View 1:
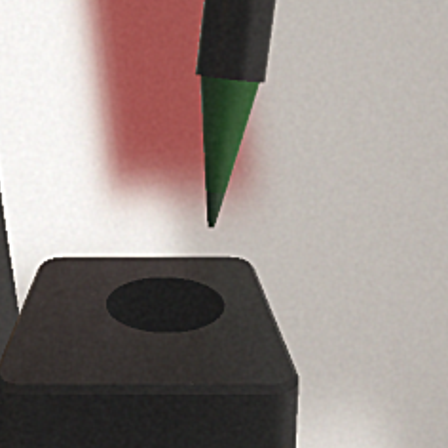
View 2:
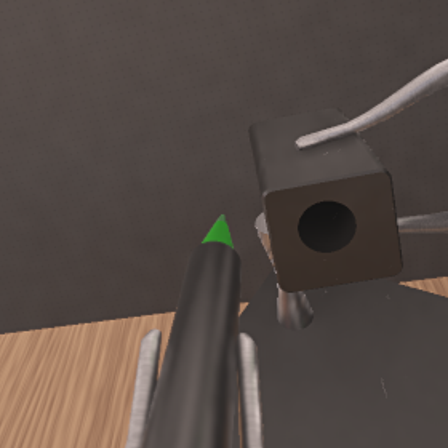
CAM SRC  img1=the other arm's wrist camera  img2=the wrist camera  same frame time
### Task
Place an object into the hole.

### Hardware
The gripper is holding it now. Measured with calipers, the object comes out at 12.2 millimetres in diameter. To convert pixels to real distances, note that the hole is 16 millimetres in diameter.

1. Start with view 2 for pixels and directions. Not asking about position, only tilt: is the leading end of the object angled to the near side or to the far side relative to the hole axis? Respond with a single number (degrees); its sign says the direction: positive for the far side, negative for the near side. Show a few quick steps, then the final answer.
If it were straight, the object would be seen about 30° from end-on
It's seen about 24° from end-on
Its back end leans 30 - 24 = 6° to the near side, so its leading end points to the far side
So: 6
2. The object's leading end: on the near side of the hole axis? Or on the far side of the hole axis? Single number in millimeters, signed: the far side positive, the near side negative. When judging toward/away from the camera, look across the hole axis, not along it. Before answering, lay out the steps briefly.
View 2: leading end at x=222, y=216, hole at x=327, y=227
View 1: leading end at x=211, y=227, hole at x=165, y=302
Let g be the gap along the axis, d the offset away from view 2's camera, and s the offset to the right in view 2
s ≈ -27.2 mm
In view 2 it looks -11.6 mm out along the axis: 0.54 g + 0.83 d + 0.14 s = -11.6
In view 1 it looks 13.0 mm out along the axis: 0.89 g - 0.03 d - 0.45 s = 13.0
Solving: g = 0.5 mm, d = -9.7 mm
So: -9.7
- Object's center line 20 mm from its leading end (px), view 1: x=225, y=115
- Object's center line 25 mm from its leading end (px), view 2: x=215, y=262
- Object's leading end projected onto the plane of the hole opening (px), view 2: x=222, y=215
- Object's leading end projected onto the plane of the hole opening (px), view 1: x=210, y=230
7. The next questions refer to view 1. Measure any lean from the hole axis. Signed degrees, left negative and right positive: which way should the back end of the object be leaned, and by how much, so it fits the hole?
-6°
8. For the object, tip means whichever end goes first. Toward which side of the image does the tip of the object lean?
Left
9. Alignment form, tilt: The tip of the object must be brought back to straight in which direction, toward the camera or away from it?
The tip must be brought back 4° away from the camera.
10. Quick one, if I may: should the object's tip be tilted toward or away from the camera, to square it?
Away
